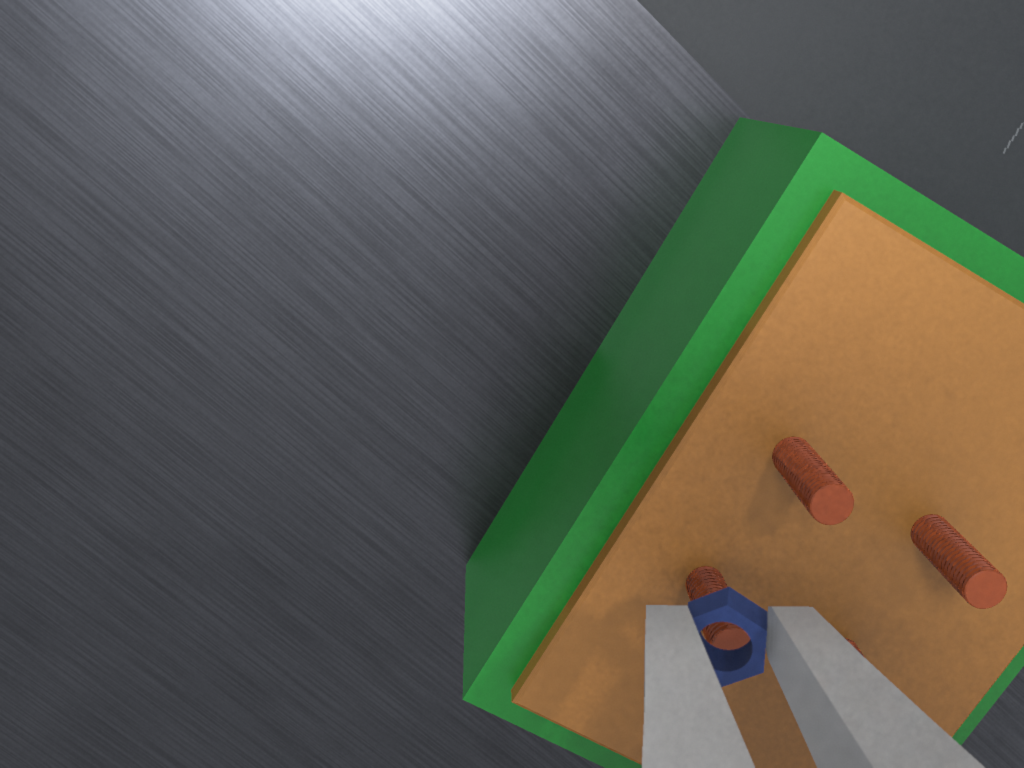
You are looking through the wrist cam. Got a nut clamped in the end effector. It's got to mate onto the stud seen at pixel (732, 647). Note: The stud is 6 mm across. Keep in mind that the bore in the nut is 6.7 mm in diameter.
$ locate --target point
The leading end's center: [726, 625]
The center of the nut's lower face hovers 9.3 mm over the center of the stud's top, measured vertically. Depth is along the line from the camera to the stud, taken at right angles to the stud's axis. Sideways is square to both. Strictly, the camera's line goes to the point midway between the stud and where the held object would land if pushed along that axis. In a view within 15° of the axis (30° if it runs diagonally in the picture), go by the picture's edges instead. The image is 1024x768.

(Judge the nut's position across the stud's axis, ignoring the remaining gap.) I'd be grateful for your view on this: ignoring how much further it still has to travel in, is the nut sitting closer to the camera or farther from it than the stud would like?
closer
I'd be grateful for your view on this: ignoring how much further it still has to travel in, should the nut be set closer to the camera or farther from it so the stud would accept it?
farther
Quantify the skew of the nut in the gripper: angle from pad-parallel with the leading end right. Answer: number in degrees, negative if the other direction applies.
13.1
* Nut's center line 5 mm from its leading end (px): [724, 646]
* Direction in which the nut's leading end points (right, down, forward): [0.24, -0.28, 0.93]
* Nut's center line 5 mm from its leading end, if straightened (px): [735, 646]
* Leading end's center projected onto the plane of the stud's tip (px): [710, 590]
